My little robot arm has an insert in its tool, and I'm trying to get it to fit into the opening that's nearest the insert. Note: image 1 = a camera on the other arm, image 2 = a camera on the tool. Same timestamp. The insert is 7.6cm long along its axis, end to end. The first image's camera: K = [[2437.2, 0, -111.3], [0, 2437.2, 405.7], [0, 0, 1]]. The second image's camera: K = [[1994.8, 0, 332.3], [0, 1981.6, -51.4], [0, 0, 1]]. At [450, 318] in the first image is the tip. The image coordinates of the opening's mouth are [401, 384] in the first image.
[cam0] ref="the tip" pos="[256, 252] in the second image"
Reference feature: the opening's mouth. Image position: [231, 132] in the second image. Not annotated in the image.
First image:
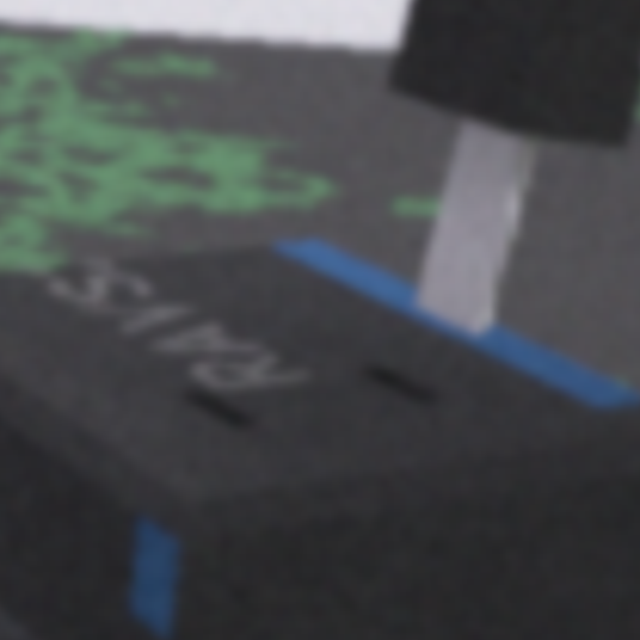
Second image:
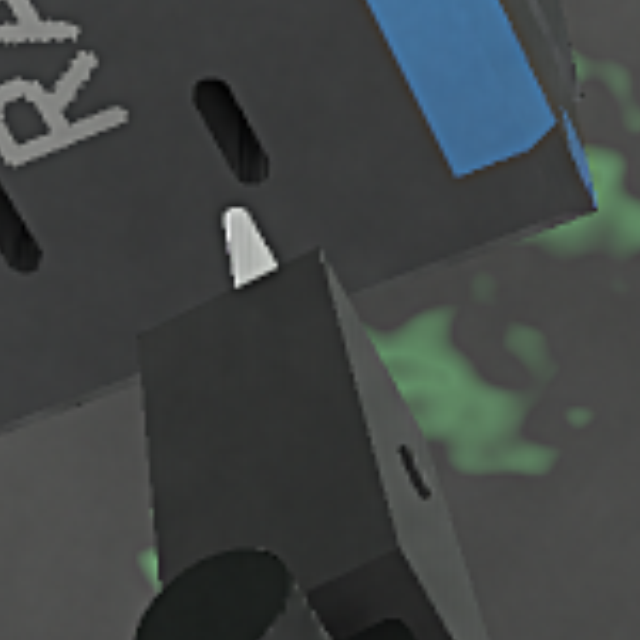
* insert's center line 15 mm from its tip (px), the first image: [505, 110]
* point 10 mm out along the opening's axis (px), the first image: [418, 253]
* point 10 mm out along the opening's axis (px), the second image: [222, 219]
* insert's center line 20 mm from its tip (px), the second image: [297, 449]
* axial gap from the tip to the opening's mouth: 6.6 mm
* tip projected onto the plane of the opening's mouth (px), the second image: [260, 193]
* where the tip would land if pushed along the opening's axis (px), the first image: [438, 406]
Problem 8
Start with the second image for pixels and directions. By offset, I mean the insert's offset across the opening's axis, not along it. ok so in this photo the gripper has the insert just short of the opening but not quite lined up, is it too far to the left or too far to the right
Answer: too far to the right
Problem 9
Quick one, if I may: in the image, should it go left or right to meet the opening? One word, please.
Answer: left
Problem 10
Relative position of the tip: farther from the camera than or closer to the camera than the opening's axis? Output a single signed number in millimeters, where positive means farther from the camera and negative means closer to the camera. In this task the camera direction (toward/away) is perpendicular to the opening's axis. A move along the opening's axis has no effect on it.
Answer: 4.2
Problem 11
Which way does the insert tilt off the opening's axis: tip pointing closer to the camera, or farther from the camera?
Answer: farther
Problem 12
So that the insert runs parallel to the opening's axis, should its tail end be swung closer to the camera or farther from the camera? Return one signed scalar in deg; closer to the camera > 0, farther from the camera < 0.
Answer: -4
